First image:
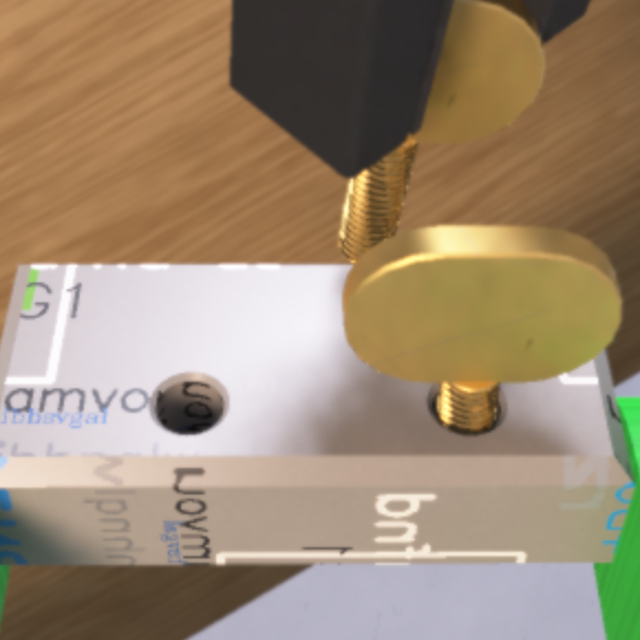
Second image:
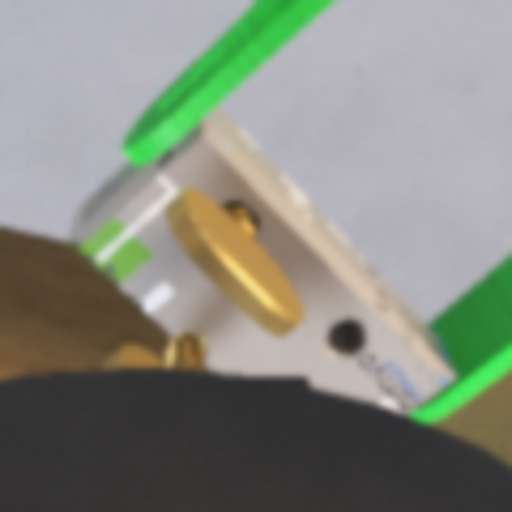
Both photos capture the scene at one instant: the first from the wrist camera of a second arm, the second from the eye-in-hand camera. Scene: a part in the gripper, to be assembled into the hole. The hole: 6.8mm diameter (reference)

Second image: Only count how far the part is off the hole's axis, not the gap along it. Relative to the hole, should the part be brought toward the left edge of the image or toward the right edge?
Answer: It should be brought toward the right edge.
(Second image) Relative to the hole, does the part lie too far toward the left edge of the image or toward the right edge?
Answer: It lies too far toward the left edge.
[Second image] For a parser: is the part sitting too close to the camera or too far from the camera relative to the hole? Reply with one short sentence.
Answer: It is too close to the camera.
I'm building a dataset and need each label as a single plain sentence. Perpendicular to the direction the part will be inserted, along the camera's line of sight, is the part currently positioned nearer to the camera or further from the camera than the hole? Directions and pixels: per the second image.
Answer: It is positioned nearer to the camera.
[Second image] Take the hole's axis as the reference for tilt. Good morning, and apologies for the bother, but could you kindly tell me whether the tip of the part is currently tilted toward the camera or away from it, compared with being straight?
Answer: Away
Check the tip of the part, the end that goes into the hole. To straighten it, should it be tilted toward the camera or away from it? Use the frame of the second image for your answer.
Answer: Toward the camera
